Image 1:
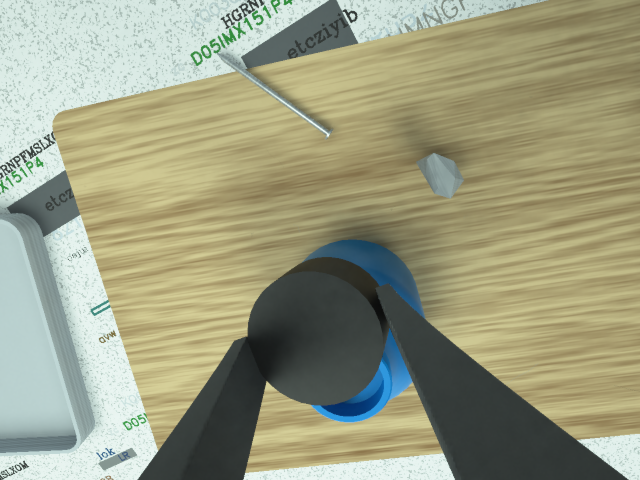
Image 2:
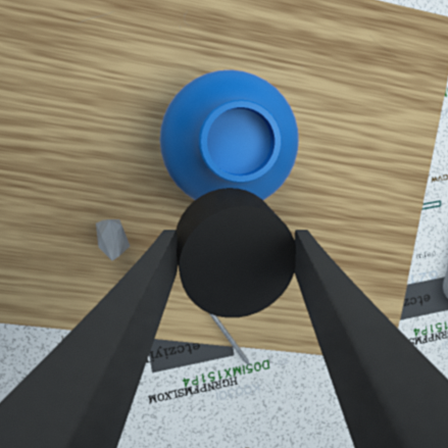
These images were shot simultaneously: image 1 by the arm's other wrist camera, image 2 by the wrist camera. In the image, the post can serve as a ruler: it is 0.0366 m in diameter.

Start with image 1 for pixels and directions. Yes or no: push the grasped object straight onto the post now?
No. Tilt the grasped object's back end 8 degrees to the right and 5 degrees further from the camera, pivoting on its leading end. Move the grasped object 9.3 mm to the right and 37.4 mm further from the camera. Then push it straight on.
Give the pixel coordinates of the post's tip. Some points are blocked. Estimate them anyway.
(346, 384)
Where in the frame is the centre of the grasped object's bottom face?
(329, 316)
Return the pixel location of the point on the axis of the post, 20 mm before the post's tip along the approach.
(344, 414)
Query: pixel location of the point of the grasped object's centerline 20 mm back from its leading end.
(315, 336)
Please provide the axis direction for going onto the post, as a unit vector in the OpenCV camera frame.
[0.10, -0.26, 0.96]
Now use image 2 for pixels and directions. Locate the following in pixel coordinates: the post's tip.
(241, 141)
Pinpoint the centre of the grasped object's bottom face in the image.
(227, 238)
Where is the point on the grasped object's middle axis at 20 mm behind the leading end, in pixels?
(238, 260)
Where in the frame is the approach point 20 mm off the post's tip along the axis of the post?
(248, 142)
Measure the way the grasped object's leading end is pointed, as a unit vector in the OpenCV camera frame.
[-0.21, -0.23, 0.95]
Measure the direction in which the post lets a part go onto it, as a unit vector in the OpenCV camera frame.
[-0.13, -0.08, 0.99]
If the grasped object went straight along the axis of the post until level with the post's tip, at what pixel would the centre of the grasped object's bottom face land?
(222, 227)
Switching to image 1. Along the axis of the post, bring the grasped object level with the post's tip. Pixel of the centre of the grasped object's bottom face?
(333, 294)
